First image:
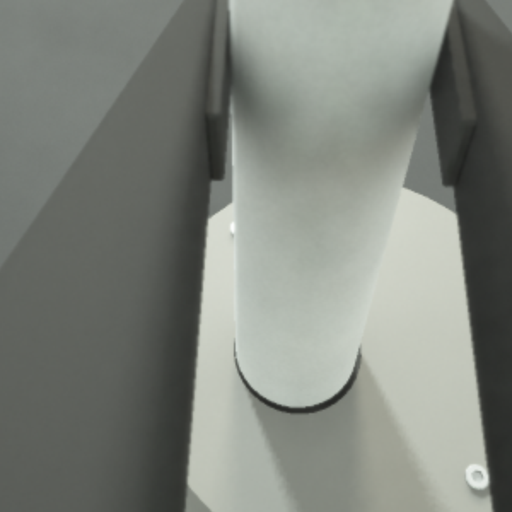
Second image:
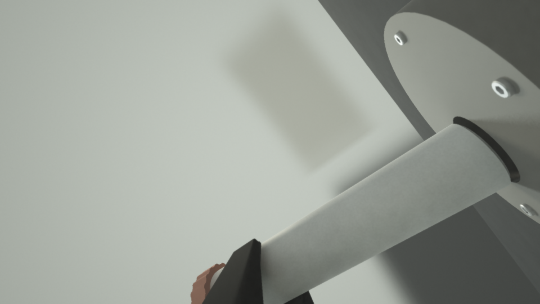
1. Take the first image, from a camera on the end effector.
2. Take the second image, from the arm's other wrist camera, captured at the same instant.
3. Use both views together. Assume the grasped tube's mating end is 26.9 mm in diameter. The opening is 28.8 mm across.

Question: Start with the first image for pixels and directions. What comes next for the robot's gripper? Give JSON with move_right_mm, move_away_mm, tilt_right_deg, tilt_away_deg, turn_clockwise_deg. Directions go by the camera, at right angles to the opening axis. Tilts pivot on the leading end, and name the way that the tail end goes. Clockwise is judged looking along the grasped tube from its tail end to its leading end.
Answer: {"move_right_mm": 0.5, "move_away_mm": 0.4, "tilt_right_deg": -1, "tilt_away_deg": 0, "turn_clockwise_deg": 0}
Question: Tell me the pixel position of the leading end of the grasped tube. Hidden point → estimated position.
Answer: (295, 347)
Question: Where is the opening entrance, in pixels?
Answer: (297, 348)
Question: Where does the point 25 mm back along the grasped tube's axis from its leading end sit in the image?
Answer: (301, 296)
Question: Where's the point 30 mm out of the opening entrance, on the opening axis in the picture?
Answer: (303, 286)
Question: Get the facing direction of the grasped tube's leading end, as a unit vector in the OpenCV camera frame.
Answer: [-0.01, 0.66, 0.75]
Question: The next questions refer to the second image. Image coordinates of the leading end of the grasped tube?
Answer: (480, 152)
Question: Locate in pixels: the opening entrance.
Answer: (483, 148)
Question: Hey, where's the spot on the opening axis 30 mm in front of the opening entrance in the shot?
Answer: (406, 193)
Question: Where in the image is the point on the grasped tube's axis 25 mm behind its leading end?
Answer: (415, 189)
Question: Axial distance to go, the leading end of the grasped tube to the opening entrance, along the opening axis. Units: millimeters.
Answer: 1.5 mm
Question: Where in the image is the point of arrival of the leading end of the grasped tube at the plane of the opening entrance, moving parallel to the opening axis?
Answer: (484, 149)
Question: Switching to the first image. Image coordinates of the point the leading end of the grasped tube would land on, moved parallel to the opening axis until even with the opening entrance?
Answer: (295, 350)
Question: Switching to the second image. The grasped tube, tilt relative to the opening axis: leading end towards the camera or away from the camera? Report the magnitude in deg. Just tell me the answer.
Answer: Away, 1 deg
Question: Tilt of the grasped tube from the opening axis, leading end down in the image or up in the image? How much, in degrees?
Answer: Down, 1 deg
